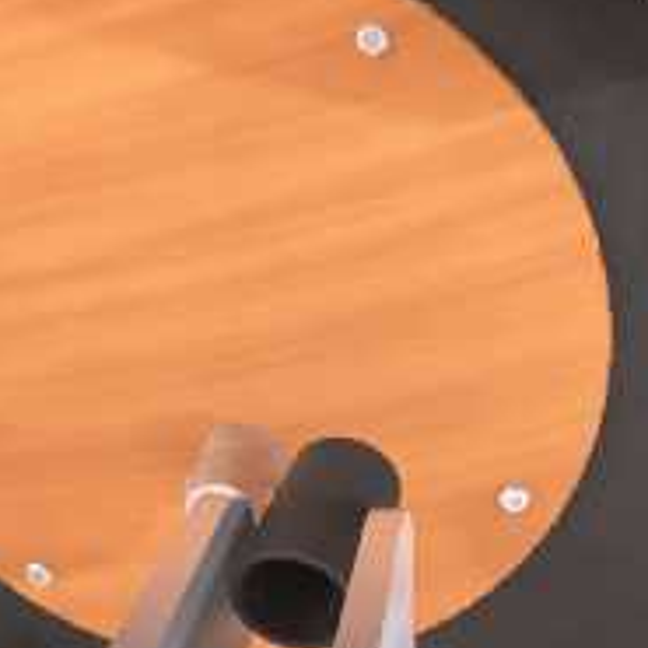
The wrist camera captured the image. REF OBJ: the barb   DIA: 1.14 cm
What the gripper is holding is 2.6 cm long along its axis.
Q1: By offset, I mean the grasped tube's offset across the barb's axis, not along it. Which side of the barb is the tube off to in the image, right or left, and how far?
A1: Right, 14 mm

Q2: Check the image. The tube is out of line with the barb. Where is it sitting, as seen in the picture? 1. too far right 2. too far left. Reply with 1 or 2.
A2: 1

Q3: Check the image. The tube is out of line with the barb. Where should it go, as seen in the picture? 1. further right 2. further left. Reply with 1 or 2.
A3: 2

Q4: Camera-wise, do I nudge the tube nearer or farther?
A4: farther

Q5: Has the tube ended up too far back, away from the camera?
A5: No

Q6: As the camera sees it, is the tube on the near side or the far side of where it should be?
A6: the near side

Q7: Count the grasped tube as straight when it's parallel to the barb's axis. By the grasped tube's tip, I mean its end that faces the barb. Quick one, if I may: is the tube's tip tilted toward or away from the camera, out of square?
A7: Toward

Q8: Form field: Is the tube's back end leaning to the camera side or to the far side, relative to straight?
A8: The back end leans 5° to the far side.

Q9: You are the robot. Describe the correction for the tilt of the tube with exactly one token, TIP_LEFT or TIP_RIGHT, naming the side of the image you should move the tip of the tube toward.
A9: TIP_LEFT

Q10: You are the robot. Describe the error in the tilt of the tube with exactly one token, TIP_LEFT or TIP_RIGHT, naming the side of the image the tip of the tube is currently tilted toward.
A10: TIP_RIGHT

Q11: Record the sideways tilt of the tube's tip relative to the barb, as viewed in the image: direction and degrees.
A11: Right, 6°
